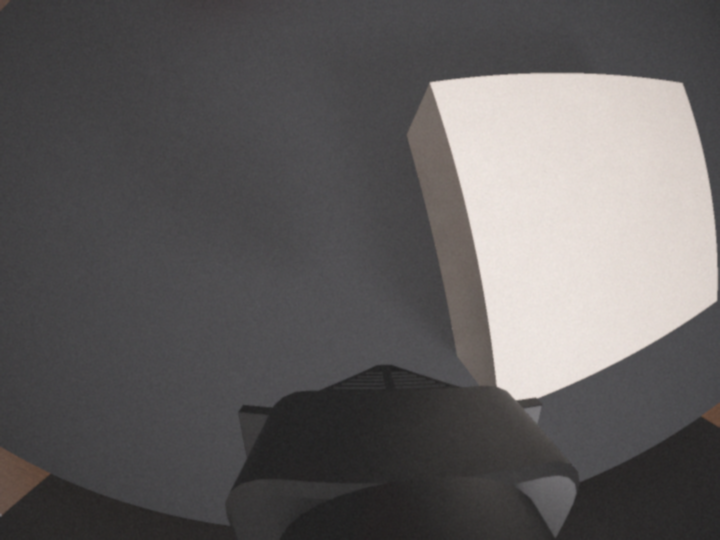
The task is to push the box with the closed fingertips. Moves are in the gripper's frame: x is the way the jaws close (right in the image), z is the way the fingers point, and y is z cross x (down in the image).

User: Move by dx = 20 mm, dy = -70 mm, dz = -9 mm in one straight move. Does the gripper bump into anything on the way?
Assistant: No.

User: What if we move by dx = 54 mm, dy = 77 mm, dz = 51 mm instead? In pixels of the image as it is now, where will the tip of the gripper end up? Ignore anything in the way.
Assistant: (452, 435)

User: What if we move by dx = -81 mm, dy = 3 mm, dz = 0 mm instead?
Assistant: (224, 370)

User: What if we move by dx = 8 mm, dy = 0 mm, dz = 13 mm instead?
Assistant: (398, 361)

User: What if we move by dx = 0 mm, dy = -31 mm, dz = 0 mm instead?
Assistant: (385, 309)

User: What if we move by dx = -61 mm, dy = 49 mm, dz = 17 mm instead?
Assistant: (277, 430)
